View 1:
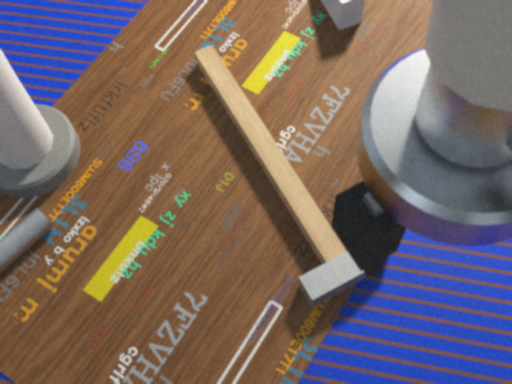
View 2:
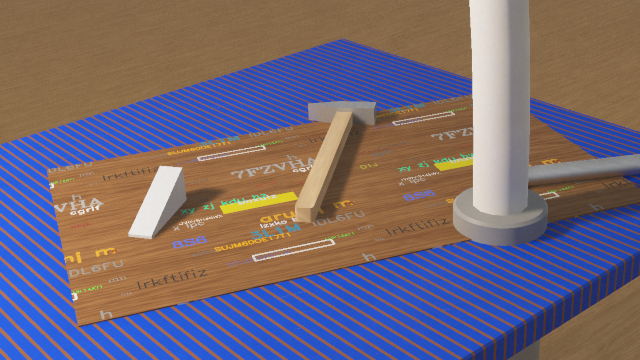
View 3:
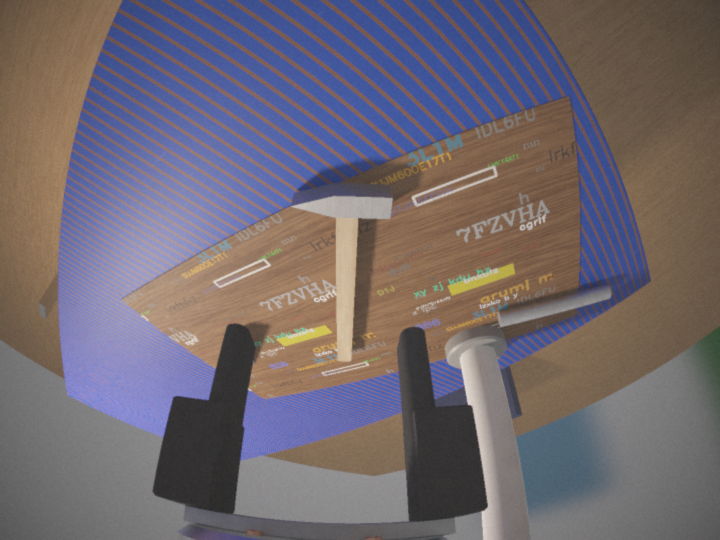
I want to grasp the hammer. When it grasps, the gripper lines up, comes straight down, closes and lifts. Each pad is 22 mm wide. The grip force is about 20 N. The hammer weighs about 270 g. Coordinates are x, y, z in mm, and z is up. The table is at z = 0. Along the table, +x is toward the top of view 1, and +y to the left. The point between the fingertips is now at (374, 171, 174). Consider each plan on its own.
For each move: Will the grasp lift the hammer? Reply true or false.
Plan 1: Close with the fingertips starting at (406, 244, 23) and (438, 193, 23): false
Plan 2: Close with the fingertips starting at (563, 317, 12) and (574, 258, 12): false
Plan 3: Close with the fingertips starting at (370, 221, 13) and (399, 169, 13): false
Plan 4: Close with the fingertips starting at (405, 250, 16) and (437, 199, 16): false
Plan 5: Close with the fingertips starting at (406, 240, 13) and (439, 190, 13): true
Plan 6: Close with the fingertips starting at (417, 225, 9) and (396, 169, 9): true
